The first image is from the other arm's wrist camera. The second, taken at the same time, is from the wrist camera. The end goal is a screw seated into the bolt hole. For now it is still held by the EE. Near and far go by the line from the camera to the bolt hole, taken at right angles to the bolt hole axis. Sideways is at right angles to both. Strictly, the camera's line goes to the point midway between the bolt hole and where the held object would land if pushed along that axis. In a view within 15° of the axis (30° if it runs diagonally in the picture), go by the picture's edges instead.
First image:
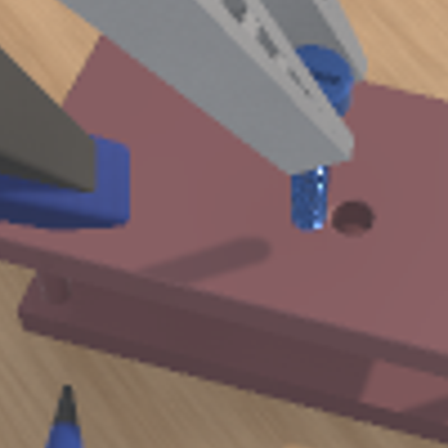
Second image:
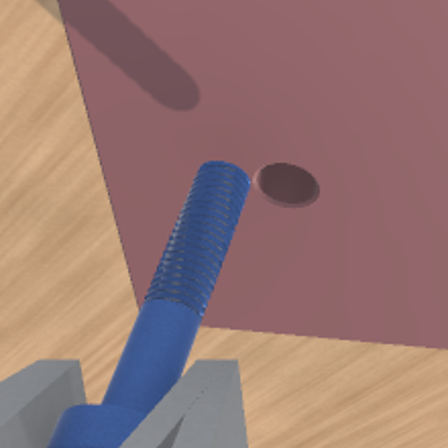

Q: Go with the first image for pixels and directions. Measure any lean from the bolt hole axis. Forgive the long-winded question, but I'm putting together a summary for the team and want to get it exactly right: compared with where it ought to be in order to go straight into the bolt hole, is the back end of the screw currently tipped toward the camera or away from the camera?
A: Toward
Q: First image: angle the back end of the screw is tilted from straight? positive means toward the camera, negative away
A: +5°
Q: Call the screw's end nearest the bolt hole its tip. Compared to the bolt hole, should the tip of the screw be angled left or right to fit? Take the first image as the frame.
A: Right.
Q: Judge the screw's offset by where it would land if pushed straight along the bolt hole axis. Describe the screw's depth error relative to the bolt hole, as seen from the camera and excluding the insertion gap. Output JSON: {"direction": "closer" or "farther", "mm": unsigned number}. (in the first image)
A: {"direction": "closer", "mm": 3.4}
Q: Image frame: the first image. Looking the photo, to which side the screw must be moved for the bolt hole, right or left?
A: Right
